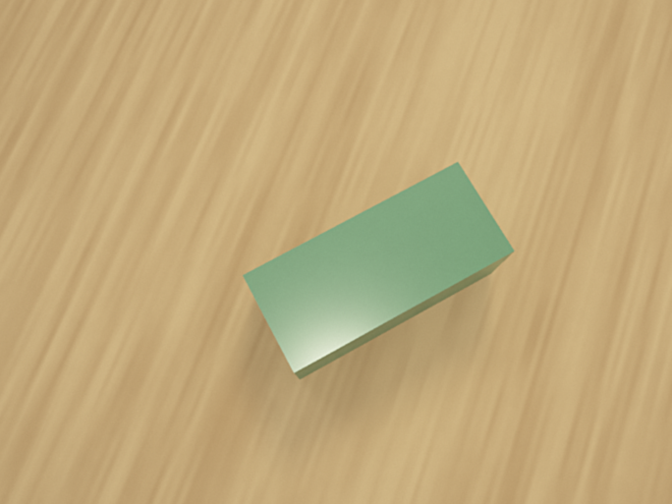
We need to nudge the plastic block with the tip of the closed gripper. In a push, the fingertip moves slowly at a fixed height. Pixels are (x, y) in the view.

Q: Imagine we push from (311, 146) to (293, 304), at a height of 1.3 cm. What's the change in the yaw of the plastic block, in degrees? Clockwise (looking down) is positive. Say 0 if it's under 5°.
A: -33

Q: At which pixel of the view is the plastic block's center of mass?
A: (376, 274)

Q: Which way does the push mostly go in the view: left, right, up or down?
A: down
